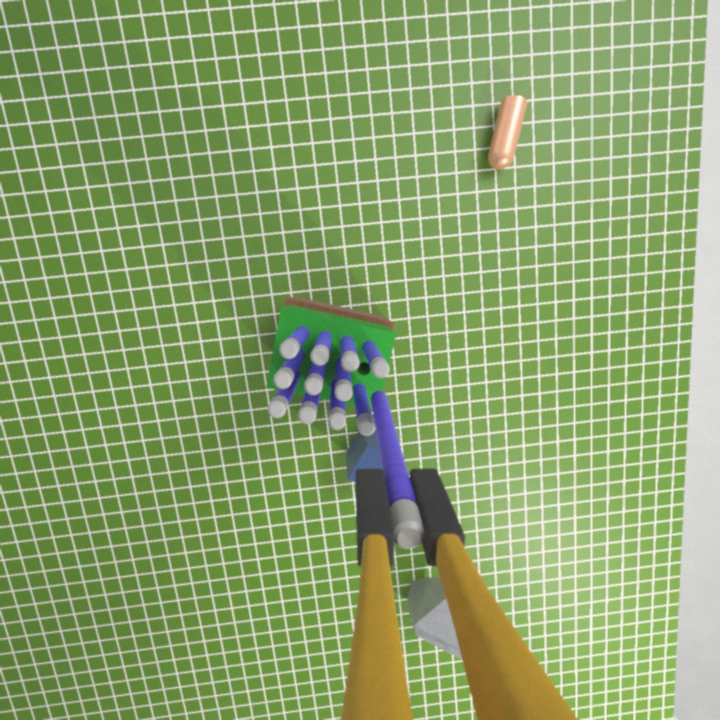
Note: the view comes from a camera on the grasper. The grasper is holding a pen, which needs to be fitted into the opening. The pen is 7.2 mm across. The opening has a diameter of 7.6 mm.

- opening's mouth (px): [364, 368]
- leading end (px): [377, 390]
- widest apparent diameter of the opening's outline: 14 px
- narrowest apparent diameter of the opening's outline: 13 px
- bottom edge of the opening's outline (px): [363, 375]
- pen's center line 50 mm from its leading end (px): [386, 435]
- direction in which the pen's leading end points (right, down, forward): [-0.03, -0.24, 0.97]
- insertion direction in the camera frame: [-0.05, -0.18, 0.98]
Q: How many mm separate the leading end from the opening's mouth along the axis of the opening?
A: Unclear from nearly end-on: probably 24 to 47 mm. A look from the side would settle it.
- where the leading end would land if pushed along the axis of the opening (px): [370, 374]
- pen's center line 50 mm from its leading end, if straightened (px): [390, 426]
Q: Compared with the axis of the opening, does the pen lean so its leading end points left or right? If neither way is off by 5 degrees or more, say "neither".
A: neither
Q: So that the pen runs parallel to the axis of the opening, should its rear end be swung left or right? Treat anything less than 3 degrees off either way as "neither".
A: neither
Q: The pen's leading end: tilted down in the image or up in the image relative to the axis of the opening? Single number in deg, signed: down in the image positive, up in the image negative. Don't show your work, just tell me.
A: -3.9
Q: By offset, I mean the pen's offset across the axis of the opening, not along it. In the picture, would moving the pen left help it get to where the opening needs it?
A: Yes
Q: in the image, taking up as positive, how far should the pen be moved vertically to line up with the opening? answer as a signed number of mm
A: +3.1 mm
